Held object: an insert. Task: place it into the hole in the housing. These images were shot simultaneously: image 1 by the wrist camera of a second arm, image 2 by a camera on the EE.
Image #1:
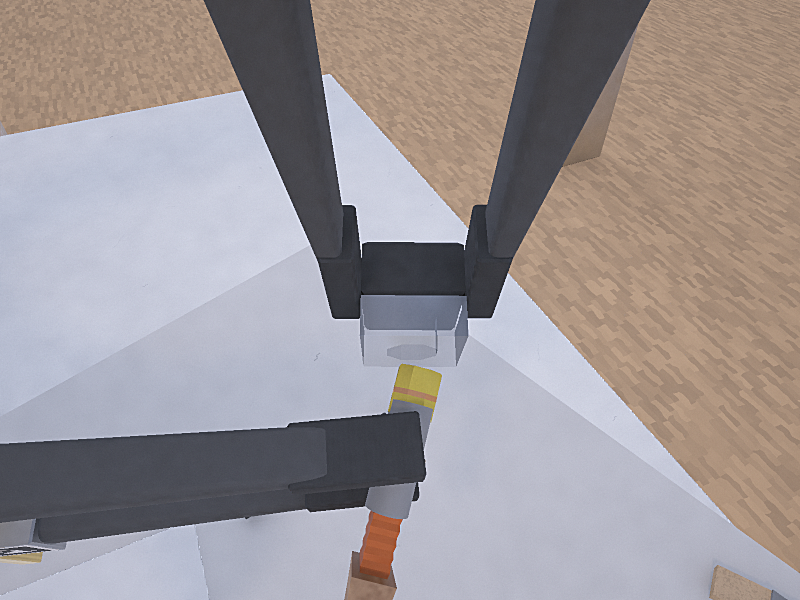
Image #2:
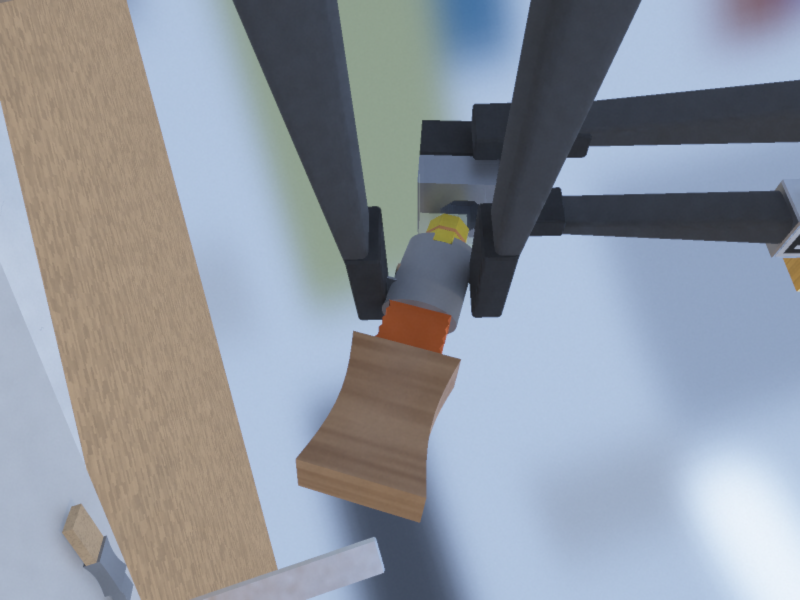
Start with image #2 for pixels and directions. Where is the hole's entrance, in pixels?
(462, 215)
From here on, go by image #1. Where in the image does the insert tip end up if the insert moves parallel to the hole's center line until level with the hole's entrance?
(420, 356)
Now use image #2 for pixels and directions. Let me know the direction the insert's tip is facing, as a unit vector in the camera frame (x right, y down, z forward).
[0.26, -0.67, 0.69]
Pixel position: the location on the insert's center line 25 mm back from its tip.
(427, 292)
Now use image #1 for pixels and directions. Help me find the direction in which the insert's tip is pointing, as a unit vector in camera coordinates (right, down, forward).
[0.24, -0.95, 0.21]
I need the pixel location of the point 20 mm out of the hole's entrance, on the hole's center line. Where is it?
(412, 437)
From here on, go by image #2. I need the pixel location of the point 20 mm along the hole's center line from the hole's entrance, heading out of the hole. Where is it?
(461, 278)
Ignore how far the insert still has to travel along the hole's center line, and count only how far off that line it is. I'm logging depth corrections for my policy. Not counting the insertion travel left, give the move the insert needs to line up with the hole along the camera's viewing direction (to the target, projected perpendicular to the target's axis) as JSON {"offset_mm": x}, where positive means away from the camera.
{"offset_mm": -2.1}
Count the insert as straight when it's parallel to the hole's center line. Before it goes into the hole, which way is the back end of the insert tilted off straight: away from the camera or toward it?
The back end is tilted 15° toward the camera.
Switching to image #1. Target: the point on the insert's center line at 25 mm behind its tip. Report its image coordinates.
(395, 473)
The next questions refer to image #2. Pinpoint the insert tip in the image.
(449, 230)
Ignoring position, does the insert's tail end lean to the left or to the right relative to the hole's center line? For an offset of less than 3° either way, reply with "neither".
Left
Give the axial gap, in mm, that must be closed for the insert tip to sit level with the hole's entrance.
3.1 mm
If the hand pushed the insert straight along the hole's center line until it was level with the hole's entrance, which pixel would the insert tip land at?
(449, 220)
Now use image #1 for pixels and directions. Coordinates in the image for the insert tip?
(420, 369)
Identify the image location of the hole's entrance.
(411, 352)
